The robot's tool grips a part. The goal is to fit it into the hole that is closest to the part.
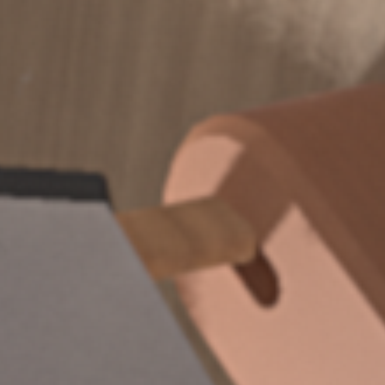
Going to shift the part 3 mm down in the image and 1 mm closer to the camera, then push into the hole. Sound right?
Not yet. Roll the part 16° clockwise, as seen from its back end. Then make that move, and push it straight in.
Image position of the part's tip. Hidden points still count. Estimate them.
(229, 227)
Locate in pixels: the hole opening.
(249, 264)
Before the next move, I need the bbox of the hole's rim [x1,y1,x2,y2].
[220, 220, 280, 308]
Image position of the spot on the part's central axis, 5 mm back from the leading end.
(180, 237)
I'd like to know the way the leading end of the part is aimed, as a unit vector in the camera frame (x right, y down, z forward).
[0.88, -0.16, 0.44]
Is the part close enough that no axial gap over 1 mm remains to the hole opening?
Yes
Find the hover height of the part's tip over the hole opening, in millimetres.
0
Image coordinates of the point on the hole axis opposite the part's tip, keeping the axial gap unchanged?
(247, 264)
